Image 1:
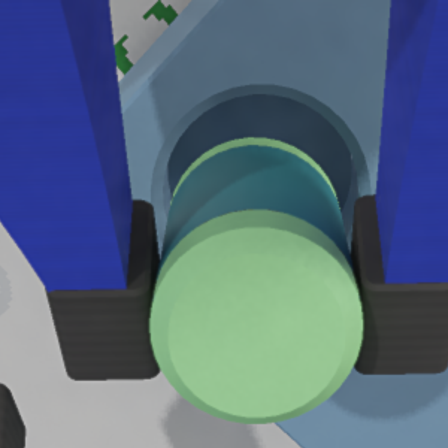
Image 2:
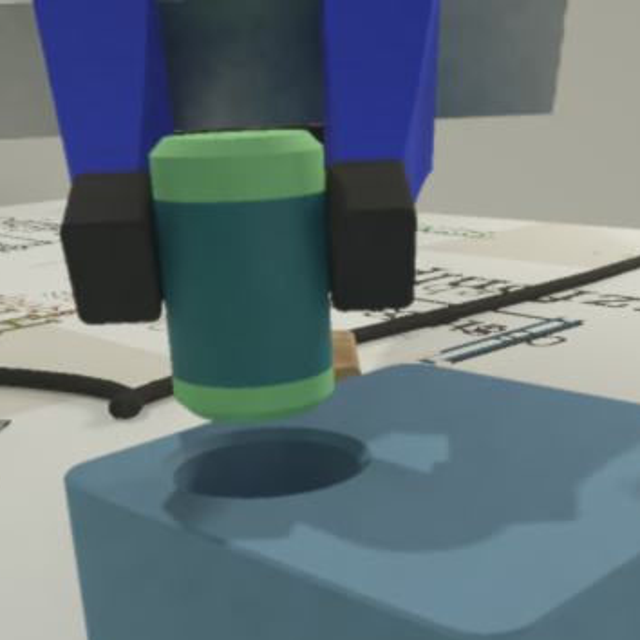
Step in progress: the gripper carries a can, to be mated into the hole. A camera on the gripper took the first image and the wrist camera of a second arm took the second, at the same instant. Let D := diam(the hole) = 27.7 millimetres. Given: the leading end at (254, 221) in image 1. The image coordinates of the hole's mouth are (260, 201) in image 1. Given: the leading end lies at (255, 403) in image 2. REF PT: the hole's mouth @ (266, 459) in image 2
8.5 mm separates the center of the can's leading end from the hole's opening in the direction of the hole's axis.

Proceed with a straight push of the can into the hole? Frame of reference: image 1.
Yes. It's lined up and straight, so push it straight in.
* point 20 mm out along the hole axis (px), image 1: (262, 253)
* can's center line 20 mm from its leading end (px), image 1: (255, 279)
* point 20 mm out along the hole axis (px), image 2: (256, 323)
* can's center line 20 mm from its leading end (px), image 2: (245, 261)
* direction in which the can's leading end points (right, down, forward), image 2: [0.04, 0.93, 0.37]
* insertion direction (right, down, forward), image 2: [0.04, 0.93, 0.37]
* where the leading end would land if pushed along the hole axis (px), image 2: (259, 459)
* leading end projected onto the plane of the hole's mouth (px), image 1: (253, 200)
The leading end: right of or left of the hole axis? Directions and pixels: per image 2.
left
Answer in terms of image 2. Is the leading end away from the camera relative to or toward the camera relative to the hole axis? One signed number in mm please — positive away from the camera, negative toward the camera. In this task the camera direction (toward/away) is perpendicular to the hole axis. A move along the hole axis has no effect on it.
0
